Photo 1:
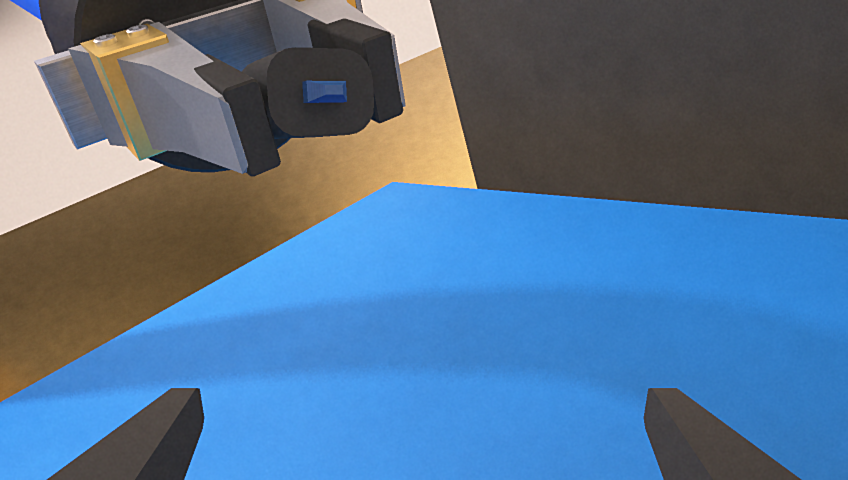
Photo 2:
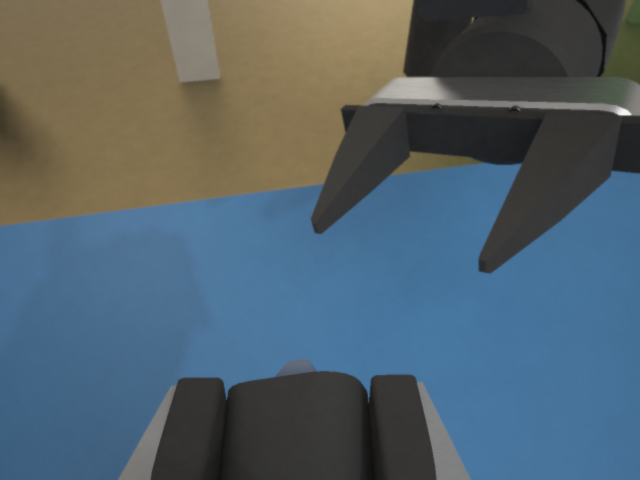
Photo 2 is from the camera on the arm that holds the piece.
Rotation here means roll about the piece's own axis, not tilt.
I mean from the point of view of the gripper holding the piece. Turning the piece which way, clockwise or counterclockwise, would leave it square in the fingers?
clockwise
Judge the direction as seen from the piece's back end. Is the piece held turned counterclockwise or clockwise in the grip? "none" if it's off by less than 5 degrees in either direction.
counterclockwise
